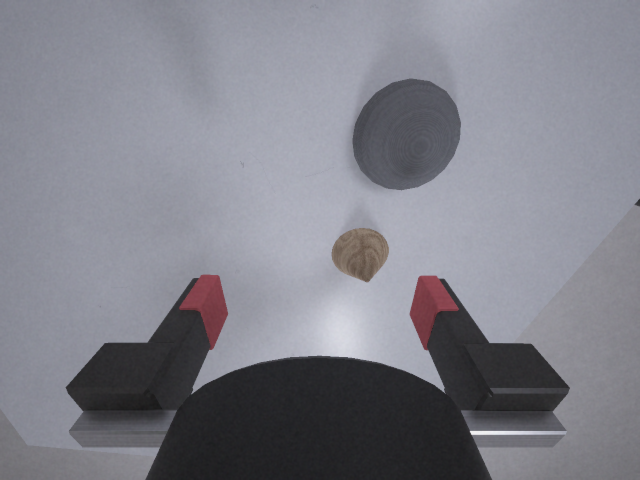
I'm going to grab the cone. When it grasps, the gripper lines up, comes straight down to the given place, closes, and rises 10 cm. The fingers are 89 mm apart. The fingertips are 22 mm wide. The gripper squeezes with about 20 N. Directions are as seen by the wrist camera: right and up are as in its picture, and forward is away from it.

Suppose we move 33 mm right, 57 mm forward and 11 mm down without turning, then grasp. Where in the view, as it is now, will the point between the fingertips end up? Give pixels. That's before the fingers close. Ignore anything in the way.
(365, 292)

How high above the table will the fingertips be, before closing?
21 mm

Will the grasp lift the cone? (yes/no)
no
